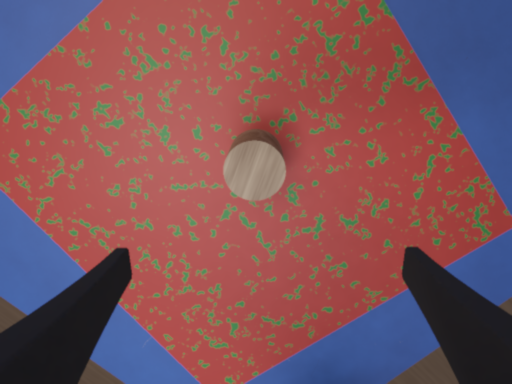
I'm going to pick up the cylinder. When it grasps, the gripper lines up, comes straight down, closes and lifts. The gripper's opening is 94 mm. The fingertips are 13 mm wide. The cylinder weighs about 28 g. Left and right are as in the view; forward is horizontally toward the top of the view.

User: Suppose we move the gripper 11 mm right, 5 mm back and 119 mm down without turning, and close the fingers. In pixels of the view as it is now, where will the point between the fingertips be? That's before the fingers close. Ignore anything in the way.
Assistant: (281, 176)

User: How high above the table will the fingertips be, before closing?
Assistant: 29 mm

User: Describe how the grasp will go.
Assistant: It's held firmly, and lifts cleanly.

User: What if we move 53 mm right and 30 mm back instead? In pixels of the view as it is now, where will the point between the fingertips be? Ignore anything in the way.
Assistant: (409, 335)

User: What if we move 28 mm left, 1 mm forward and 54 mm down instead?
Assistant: (207, 202)

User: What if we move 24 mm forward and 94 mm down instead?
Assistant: (265, 139)

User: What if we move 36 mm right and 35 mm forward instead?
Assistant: (382, 165)

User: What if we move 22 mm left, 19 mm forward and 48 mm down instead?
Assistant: (216, 170)

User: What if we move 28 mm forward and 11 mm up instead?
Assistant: (266, 195)
